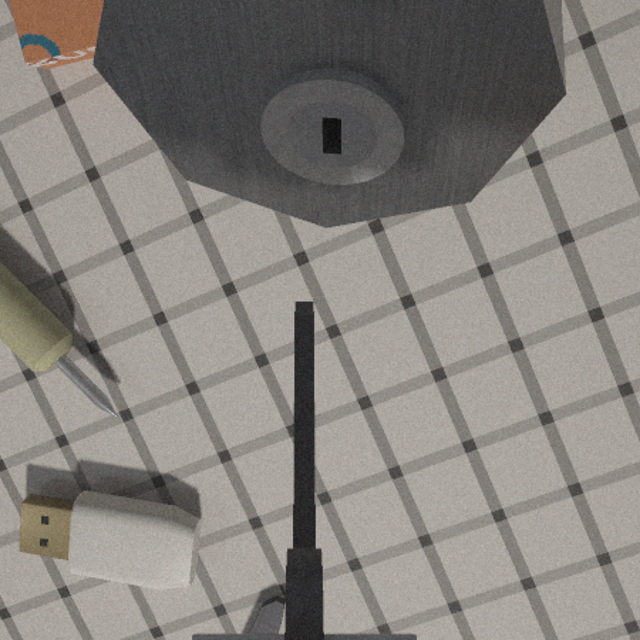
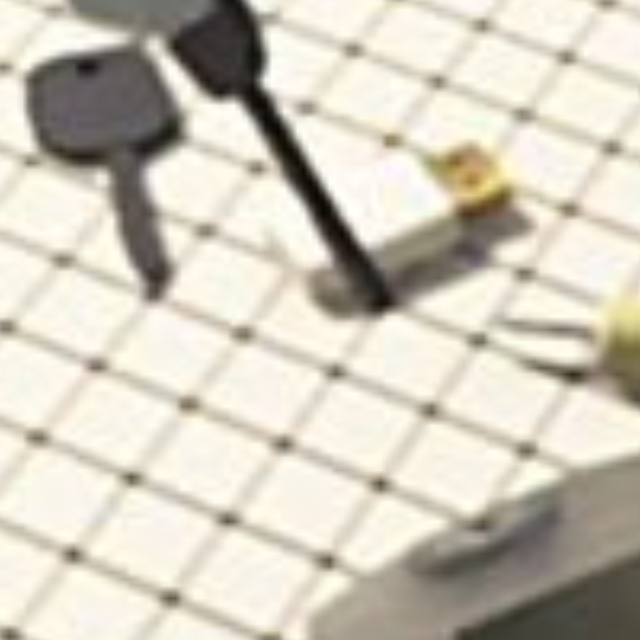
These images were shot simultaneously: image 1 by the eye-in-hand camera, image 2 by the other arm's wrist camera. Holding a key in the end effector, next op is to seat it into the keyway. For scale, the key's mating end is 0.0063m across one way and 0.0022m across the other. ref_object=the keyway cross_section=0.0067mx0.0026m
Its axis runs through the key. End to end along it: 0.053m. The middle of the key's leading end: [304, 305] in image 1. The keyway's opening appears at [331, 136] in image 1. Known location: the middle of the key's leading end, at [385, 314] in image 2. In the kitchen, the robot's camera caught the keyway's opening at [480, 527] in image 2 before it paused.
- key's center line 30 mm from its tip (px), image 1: [304, 570]
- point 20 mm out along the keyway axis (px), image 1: [311, 254]
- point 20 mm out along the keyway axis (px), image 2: [412, 371]
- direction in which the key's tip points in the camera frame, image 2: [0.52, 0.80, 0.31]
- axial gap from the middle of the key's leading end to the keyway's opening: 27.1 mm
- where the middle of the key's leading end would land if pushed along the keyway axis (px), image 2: [478, 527]
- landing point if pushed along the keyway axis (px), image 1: [332, 139]
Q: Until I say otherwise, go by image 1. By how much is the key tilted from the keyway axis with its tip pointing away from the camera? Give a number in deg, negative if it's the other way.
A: -2
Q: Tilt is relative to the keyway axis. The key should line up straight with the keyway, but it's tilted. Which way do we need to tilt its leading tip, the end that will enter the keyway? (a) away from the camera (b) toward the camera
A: a
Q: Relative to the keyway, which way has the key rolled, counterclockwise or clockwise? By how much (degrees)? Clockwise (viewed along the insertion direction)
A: clockwise, 3 degrees
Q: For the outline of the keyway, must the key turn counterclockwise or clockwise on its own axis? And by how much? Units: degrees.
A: counterclockwise, 3 degrees
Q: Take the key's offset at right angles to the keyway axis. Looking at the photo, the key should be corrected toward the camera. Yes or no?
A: Yes
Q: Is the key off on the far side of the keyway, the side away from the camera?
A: Yes
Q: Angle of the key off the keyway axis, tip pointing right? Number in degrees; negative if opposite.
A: -8
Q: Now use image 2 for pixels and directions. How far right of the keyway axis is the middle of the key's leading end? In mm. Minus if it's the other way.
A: -0.3
